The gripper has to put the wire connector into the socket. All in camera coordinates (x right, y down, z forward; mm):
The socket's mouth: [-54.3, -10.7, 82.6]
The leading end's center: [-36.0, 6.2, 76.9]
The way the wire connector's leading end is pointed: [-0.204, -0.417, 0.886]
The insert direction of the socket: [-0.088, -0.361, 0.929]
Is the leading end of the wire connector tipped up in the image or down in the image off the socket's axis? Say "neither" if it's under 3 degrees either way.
Up

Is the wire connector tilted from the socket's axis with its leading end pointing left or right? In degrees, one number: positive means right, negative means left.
-7

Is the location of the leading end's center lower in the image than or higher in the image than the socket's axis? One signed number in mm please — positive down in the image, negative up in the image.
13.7

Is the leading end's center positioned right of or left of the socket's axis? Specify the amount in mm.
Right, 17.2 mm
